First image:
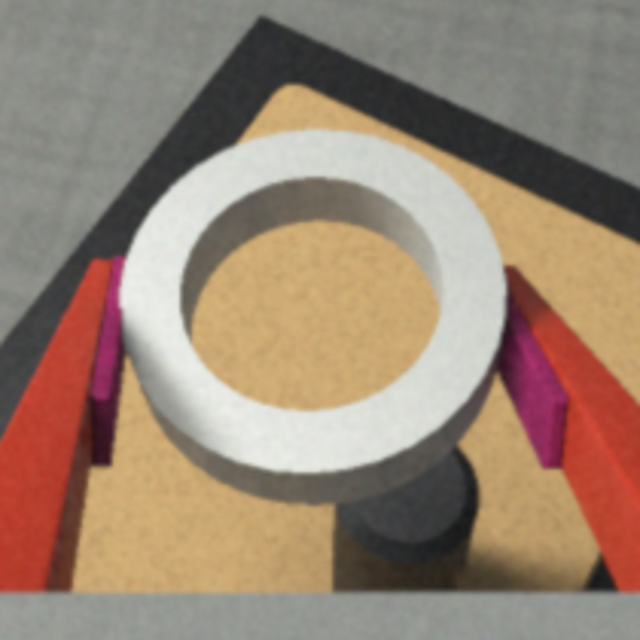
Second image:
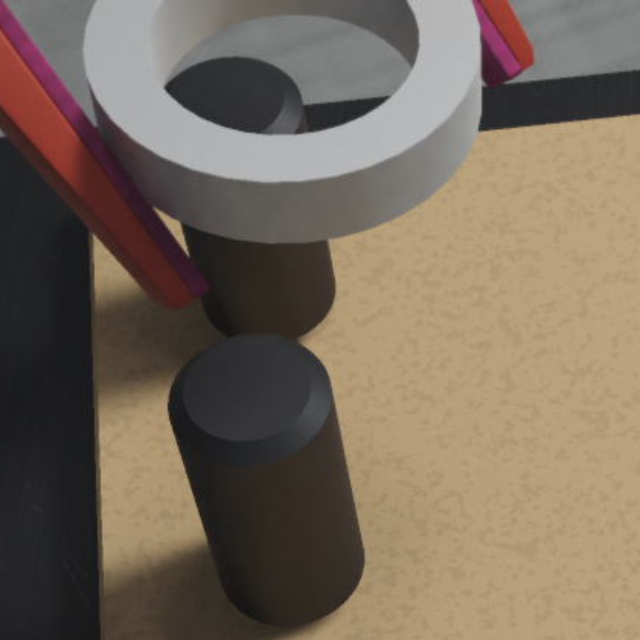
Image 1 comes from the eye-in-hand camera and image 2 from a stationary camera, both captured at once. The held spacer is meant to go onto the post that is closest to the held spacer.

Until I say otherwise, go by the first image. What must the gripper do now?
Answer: Swing the held spacer's tail end 3.6° right, pivoting on its lower end. Shift the held spacer 11.4 mm right. Then slide it straight on.
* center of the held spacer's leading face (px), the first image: (316, 329)
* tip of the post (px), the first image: (407, 485)
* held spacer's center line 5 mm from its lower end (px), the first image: (312, 305)
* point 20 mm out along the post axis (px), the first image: (417, 420)
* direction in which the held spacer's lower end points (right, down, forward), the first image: [0.09, 0.56, 0.83]
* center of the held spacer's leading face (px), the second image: (292, 103)
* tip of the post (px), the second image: (247, 388)
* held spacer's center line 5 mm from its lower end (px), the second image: (287, 66)
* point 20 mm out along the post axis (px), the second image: (219, 278)
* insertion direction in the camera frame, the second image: [-0.05, 0.55, 0.83]
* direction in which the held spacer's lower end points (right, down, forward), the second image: [-0.10, 0.59, 0.80]
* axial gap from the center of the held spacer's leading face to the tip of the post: 39.8 mm
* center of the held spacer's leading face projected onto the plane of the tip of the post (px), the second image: (337, 342)
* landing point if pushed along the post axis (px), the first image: (316, 476)

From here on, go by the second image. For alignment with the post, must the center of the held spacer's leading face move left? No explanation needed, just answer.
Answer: yes

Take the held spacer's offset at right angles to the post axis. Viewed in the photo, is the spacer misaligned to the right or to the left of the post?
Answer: Right
